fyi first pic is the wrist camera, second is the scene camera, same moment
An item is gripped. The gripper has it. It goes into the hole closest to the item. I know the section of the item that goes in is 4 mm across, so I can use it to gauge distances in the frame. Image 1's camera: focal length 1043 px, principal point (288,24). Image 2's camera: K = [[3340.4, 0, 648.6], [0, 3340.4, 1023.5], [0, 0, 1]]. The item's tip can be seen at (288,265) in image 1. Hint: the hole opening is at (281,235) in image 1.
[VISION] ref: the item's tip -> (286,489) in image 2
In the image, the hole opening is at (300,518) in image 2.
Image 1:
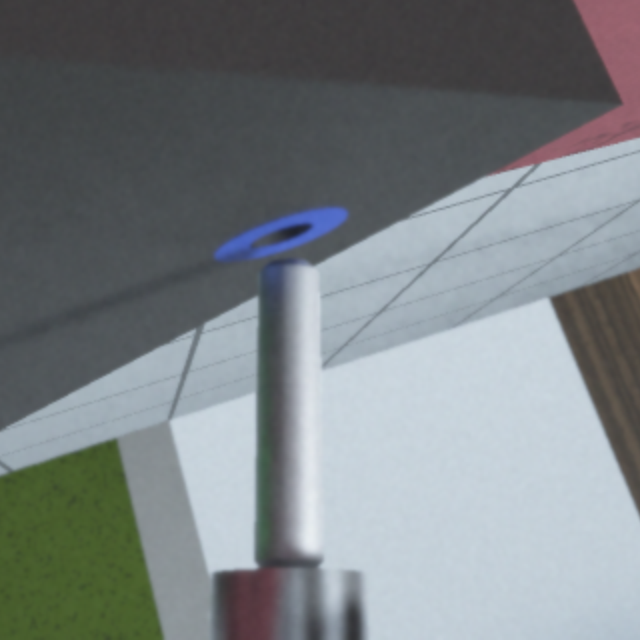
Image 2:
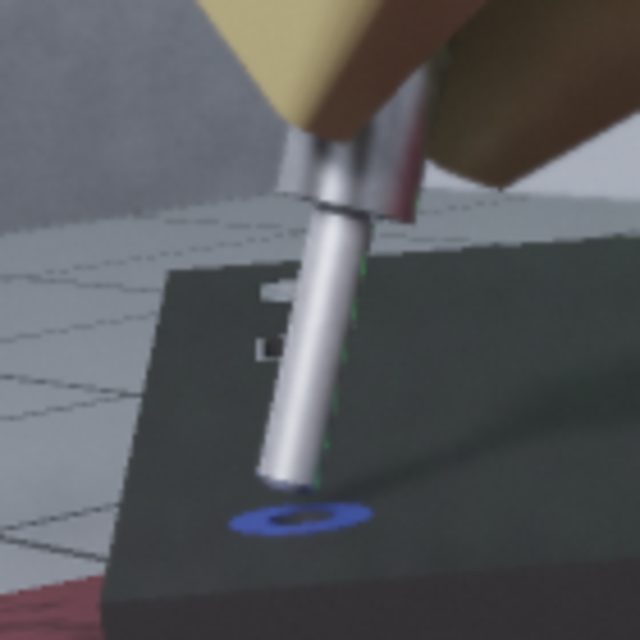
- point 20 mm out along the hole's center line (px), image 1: (385,560)
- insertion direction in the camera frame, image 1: [-0.31, -0.87, 0.39]
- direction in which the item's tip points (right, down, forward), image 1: [0.00, -0.86, 0.52]
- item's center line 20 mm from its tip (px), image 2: (352,176)
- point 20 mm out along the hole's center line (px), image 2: (269,199)
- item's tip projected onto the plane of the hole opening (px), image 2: (289,517)
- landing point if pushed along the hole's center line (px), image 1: (280,239)
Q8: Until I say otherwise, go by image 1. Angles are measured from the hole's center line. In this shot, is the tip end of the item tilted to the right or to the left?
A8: It's tilted to the right.
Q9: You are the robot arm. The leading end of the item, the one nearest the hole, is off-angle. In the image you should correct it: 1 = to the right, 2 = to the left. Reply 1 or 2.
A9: 2
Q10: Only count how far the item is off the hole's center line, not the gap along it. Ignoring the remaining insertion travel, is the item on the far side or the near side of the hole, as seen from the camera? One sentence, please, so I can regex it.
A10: It is on the far side.
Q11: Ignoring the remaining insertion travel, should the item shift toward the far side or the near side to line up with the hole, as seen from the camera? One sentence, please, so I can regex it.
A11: It should shift toward the near side.
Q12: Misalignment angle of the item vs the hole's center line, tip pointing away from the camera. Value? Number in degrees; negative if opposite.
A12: 8
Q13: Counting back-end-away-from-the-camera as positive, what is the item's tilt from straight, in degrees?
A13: -8 degrees
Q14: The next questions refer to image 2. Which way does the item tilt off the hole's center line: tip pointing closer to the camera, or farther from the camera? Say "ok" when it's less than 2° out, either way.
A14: closer
